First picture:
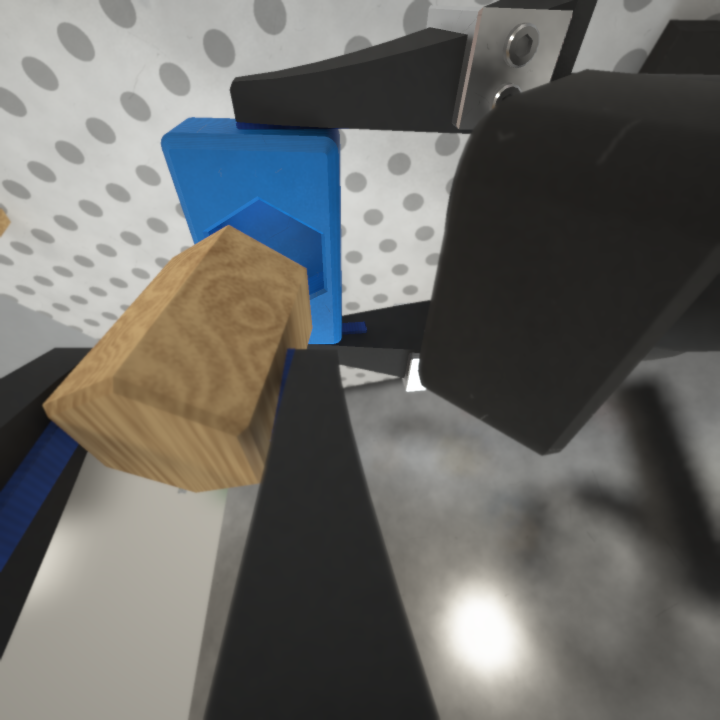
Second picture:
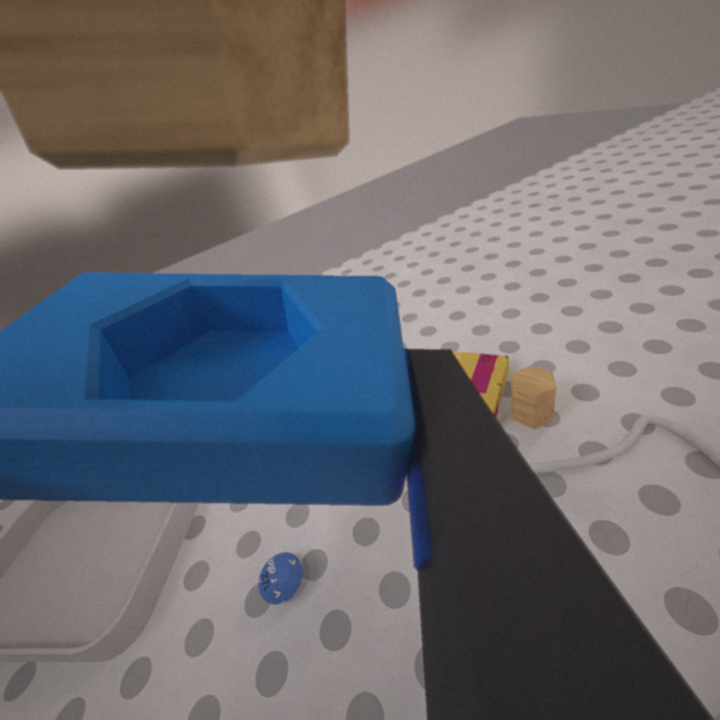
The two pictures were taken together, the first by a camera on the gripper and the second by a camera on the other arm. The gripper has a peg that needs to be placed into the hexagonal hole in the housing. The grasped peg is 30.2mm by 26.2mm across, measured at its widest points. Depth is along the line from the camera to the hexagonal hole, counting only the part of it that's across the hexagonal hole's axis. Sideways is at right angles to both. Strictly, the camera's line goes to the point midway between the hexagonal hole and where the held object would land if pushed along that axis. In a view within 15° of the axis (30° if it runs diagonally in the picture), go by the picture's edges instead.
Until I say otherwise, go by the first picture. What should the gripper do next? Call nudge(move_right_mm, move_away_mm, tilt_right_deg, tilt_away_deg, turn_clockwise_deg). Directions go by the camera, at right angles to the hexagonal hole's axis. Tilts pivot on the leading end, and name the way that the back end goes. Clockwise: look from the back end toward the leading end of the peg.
nudge(2.3, 5.7, 5, -4, 0)
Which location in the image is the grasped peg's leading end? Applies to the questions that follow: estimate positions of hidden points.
(249, 291)
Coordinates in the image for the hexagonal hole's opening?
(269, 263)
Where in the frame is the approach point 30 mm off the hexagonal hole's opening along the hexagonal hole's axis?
(245, 340)
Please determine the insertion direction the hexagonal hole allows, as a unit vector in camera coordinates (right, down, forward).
[-0.02, -0.72, 0.69]
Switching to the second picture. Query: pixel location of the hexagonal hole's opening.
(207, 325)
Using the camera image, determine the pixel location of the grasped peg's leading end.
(207, 158)
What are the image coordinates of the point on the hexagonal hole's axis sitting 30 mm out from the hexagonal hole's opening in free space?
(114, 51)
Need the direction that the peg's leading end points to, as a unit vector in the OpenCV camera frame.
[0.02, 0.84, 0.55]
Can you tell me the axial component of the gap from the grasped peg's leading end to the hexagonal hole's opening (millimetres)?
22 mm
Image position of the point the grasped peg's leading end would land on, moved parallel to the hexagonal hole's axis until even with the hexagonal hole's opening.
(248, 327)
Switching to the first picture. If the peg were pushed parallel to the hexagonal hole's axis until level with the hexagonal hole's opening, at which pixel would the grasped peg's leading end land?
(266, 242)
